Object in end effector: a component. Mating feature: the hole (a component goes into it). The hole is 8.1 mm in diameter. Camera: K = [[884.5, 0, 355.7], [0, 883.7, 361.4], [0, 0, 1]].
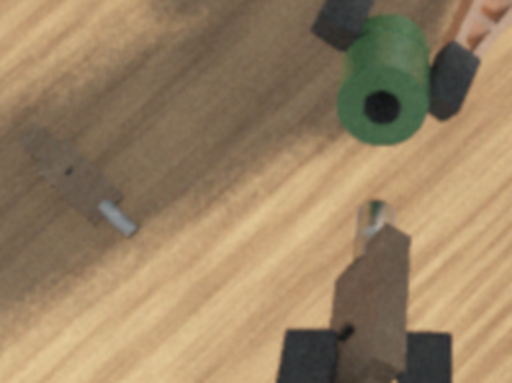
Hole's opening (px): (381, 107)
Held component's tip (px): (376, 213)
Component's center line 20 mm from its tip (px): (370, 282)
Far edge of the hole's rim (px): (380, 124)
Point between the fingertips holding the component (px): (368, 345)
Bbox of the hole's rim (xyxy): [362, 90, 401, 125]
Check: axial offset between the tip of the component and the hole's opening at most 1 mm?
No
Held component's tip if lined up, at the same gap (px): (374, 176)
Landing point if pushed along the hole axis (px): (383, 144)
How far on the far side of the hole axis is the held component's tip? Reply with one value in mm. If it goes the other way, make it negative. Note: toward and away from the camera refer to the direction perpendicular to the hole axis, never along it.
8.6
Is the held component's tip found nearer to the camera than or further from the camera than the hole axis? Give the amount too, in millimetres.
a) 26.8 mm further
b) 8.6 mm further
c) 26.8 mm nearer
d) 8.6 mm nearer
b
